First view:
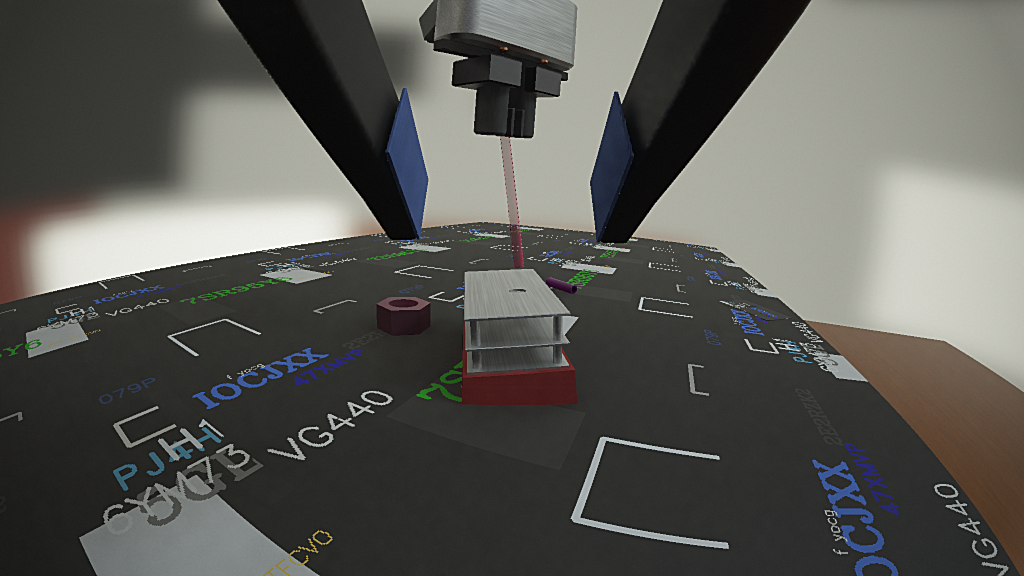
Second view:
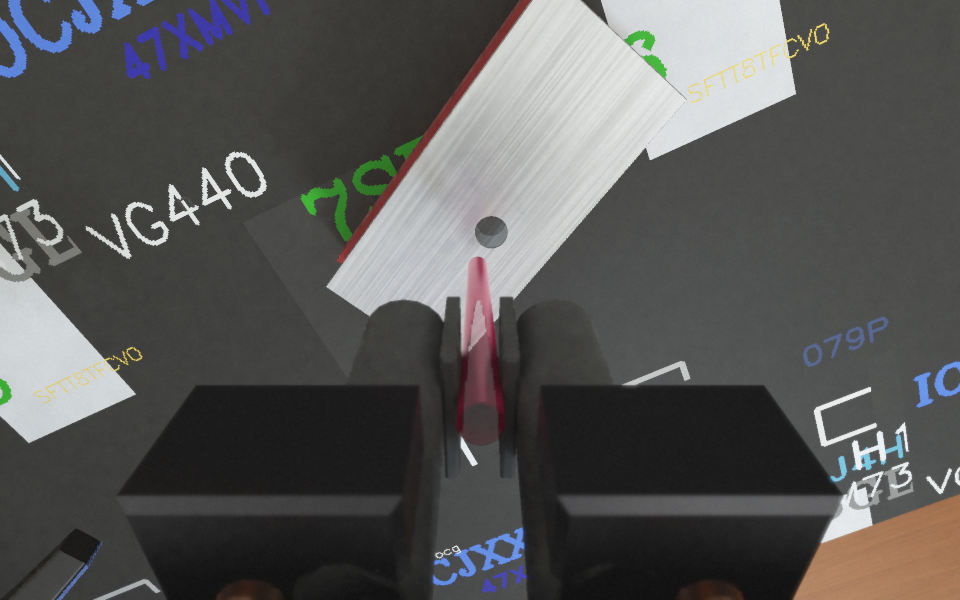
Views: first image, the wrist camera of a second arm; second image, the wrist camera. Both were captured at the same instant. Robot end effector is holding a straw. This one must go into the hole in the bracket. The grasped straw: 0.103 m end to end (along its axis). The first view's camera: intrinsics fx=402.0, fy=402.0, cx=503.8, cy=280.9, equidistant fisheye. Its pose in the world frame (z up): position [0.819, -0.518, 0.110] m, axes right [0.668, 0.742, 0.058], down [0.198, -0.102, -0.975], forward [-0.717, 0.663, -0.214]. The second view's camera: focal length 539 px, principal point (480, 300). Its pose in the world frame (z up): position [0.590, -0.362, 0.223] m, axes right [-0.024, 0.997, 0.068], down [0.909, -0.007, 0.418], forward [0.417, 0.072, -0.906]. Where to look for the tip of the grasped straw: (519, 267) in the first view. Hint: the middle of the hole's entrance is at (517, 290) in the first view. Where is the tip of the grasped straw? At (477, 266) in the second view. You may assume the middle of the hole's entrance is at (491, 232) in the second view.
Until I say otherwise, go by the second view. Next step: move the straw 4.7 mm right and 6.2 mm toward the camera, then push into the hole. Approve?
No. Tilt the straw's back end 7.2° away from the camera, pivoting on its tip. Then make that move, and slide it straight in.
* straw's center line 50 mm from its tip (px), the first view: (510, 184)
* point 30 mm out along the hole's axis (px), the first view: (516, 243)
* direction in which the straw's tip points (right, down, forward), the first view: [0.11, 0.99, 0.13]
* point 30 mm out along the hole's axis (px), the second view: (493, 259)
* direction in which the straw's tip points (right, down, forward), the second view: [-0.01, -0.25, 0.97]
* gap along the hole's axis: 16.7 mm
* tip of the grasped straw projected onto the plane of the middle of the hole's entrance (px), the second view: (477, 250)
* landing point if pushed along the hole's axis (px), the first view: (519, 294)
